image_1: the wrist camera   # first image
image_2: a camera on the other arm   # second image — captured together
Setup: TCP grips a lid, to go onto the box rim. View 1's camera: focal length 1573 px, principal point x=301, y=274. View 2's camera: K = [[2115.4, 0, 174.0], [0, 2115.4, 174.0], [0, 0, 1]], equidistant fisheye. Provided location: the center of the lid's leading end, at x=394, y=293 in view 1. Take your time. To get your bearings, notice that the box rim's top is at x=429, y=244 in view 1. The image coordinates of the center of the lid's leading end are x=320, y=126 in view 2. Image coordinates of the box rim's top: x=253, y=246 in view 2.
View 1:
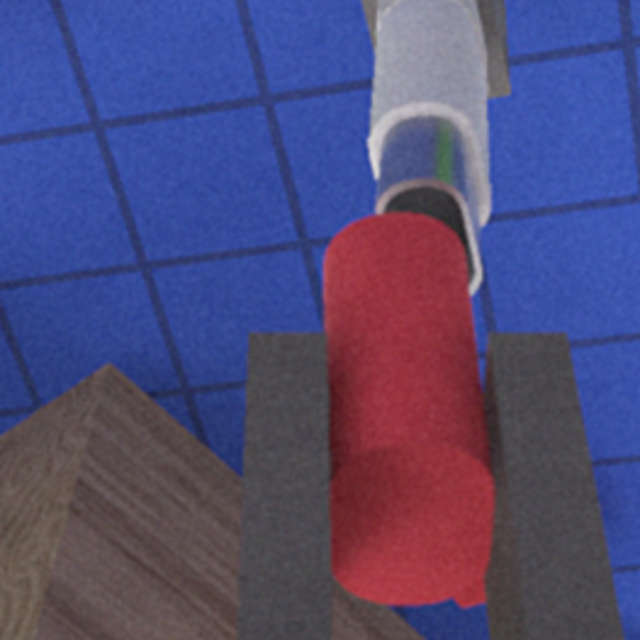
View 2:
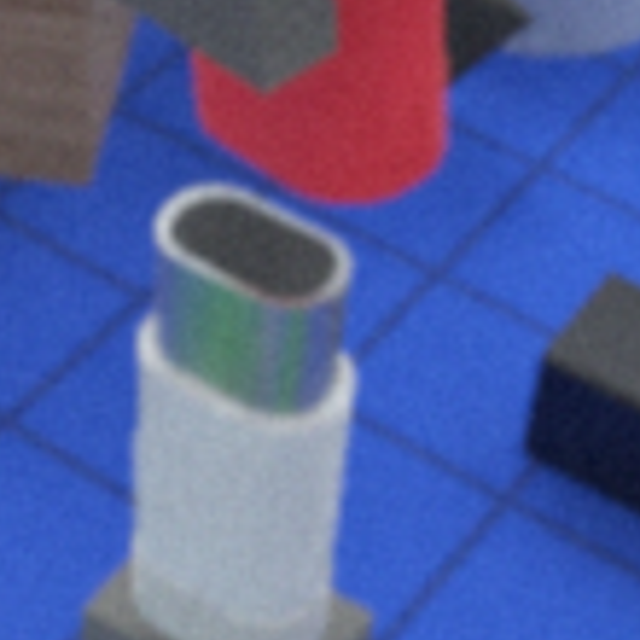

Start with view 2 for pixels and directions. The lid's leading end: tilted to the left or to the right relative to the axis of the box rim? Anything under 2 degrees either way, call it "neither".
Right
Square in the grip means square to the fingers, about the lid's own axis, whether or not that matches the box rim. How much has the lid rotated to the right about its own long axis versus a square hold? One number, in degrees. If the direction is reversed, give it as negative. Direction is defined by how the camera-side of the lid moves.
+2
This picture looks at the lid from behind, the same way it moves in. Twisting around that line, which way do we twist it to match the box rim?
Counterclockwise.
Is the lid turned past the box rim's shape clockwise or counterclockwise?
clockwise
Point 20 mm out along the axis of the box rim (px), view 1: x=426, y=366
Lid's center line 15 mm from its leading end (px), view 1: x=401, y=404
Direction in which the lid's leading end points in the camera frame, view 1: [0.00, -0.65, 0.76]
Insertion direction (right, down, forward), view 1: [0.08, -0.59, 0.81]
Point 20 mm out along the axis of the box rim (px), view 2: x=265, y=50
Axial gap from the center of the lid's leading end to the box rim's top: 13 mm
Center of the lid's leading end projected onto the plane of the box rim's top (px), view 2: x=309, y=248
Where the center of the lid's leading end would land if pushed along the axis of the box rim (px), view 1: x=397, y=219
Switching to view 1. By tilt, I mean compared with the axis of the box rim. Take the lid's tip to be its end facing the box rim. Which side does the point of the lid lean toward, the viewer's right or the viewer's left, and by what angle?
The viewer's left, 4°
